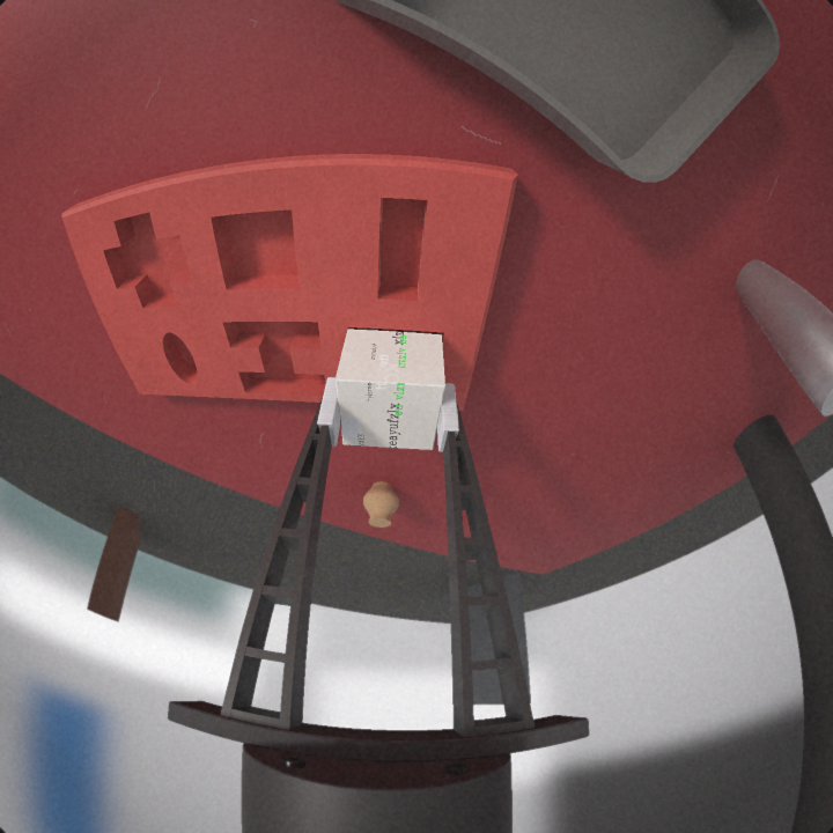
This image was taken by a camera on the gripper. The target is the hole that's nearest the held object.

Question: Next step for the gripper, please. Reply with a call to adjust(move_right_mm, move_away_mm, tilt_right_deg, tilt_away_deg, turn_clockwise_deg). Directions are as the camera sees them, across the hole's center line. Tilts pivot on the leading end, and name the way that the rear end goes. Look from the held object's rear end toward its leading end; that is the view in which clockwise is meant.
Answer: adjust(0.5, 0.0, 0, 0, 0)
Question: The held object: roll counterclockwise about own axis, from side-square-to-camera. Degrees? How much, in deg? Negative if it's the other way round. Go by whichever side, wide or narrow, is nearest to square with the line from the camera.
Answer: 2
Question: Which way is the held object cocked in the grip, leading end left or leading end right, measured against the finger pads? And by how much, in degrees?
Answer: right, 1 degree
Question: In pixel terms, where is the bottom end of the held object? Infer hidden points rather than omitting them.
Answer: (392, 366)
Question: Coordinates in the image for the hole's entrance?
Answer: (394, 365)
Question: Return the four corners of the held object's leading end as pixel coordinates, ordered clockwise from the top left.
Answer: (349, 329), (440, 334), (430, 397), (352, 393)
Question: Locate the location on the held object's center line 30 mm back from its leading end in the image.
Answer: (388, 416)
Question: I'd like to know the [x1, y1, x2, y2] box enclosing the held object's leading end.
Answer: [349, 329, 440, 397]
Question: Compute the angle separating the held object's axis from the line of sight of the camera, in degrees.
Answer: 41 degrees
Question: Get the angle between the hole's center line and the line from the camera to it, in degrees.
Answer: 41 degrees
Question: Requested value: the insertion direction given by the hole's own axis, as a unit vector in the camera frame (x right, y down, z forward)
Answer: [0.00, -0.76, 0.65]
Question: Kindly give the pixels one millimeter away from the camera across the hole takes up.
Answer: 1.7
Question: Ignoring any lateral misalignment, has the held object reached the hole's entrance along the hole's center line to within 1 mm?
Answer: yes
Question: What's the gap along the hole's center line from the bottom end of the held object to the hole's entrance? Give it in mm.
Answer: 0.3 mm
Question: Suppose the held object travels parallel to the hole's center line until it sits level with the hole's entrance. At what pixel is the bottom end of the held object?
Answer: (393, 365)
